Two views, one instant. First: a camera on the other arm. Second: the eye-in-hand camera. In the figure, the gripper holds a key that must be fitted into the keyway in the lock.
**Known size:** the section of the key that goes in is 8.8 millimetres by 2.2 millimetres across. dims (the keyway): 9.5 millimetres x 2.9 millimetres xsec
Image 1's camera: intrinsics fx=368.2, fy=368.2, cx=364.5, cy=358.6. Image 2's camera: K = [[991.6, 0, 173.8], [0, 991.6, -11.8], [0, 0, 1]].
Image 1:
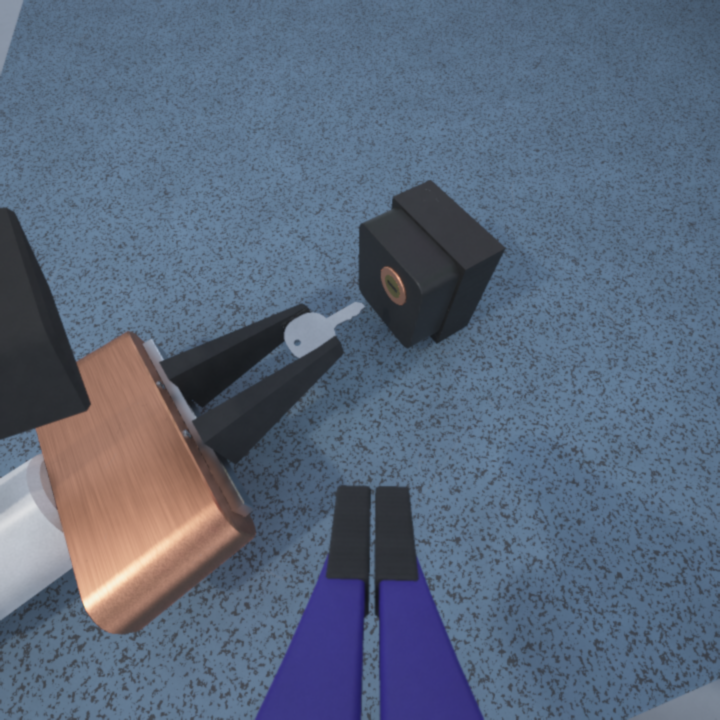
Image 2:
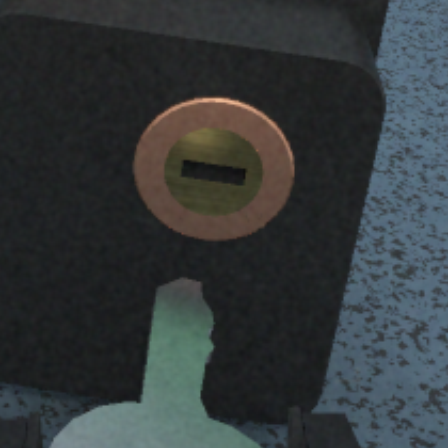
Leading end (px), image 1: x=363, y=305
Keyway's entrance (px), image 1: x=392, y=286
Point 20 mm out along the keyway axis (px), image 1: x=363, y=301
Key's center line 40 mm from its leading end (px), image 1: x=304, y=340
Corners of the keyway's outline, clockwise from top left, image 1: x=387, y=279, x=397, y=290, x=396, y=293, x=387, y=282
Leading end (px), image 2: x=189, y=286
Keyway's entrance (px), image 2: x=213, y=172
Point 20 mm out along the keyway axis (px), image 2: x=209, y=248
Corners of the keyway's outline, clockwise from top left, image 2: x=183, y=159, x=246, y=168, x=243, y=186, x=180, y=176
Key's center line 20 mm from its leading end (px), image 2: x=178, y=402
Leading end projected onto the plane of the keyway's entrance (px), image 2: x=195, y=211
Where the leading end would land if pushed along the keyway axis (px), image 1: x=389, y=292
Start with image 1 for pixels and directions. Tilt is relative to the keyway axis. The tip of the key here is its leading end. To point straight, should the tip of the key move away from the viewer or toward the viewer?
away
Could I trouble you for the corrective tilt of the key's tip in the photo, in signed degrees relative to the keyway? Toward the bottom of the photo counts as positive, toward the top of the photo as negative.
+2.0°
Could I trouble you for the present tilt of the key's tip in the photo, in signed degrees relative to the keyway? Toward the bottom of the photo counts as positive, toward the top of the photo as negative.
-2.0°
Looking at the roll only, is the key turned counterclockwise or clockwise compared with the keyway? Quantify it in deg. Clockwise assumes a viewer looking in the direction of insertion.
Clockwise, 5.7°
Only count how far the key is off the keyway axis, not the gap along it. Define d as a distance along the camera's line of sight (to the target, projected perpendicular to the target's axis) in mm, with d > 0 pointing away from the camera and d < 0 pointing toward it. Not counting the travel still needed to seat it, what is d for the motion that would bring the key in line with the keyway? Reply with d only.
-7
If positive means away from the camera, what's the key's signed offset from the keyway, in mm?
+7 mm
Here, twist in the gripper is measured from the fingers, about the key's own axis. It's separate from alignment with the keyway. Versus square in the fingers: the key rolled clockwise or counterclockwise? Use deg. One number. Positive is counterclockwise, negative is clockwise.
-13.5
